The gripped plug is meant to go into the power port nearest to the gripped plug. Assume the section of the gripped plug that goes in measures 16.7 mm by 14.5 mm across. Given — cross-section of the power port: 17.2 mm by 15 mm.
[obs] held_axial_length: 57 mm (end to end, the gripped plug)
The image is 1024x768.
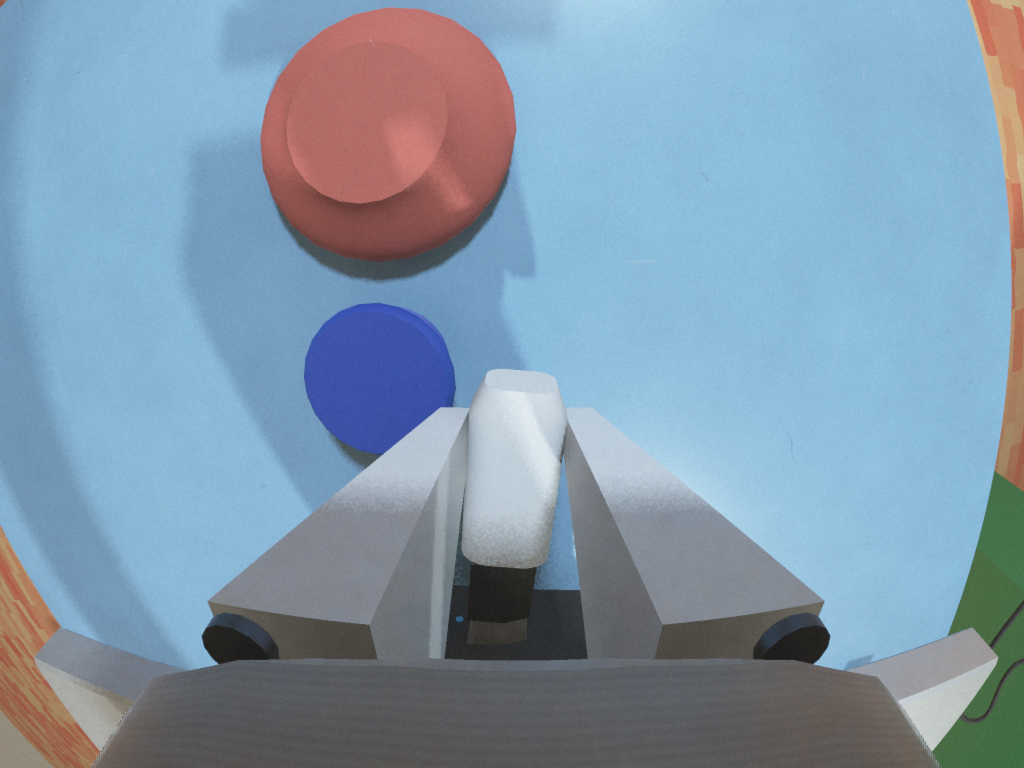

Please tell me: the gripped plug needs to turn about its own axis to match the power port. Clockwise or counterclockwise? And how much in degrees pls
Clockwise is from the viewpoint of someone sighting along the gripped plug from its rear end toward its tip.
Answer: clockwise, 1°

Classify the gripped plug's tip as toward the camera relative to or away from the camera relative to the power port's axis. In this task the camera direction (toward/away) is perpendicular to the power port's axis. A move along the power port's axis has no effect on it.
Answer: toward

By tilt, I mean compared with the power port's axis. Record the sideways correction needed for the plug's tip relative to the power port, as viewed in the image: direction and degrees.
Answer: Right, 3°

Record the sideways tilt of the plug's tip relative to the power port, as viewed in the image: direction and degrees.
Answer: Left, 3°
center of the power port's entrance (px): (498, 622)
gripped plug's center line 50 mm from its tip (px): (518, 415)
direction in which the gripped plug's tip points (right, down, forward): [-0.09, 0.95, 0.29]
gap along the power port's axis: 11.3 mm
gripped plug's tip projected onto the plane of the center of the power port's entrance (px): (498, 631)
